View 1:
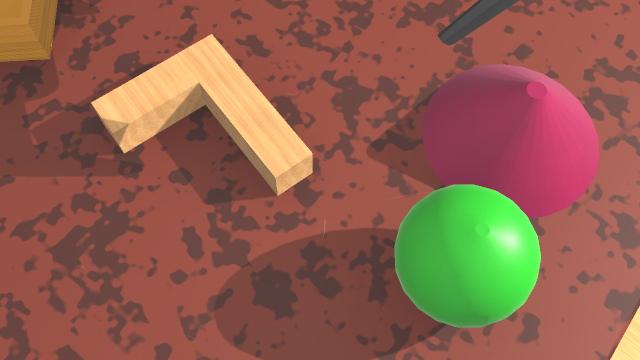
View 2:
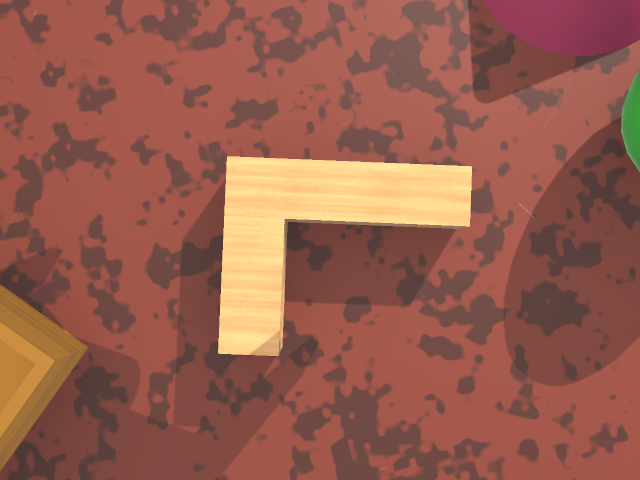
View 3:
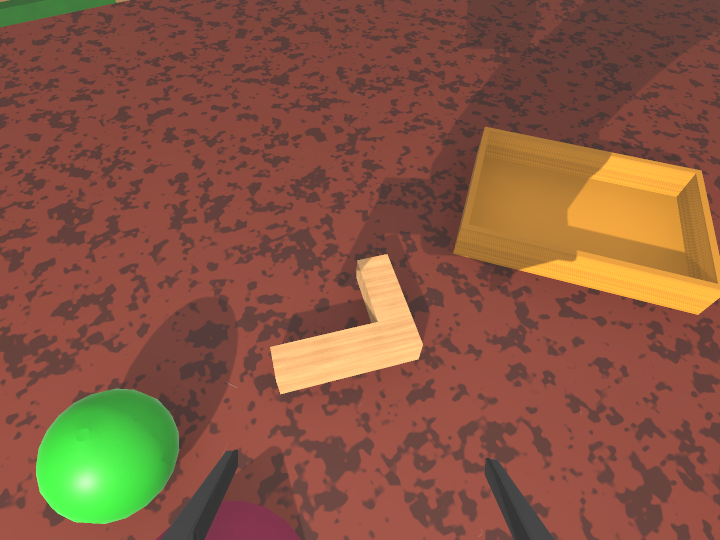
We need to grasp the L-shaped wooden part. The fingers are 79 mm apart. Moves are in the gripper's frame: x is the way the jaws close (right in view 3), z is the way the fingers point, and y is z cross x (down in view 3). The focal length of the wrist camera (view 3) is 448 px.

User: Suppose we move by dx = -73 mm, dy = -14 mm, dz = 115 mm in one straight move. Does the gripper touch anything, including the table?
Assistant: Yes.

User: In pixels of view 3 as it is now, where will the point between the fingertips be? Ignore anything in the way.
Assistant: (233, 318)
